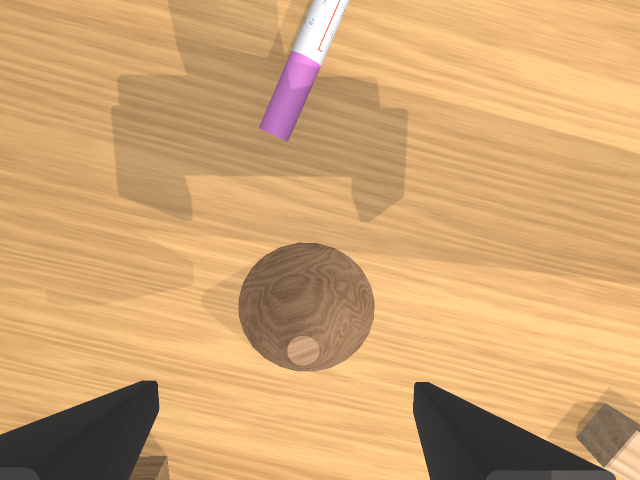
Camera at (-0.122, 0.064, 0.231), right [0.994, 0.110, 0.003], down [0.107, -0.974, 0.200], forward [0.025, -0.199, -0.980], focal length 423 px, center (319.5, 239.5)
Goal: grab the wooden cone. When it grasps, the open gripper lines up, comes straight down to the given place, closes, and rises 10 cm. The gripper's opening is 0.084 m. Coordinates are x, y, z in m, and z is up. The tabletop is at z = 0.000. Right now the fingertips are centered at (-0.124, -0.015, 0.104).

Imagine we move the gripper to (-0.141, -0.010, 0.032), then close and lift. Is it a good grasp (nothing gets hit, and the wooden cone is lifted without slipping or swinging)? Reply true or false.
false
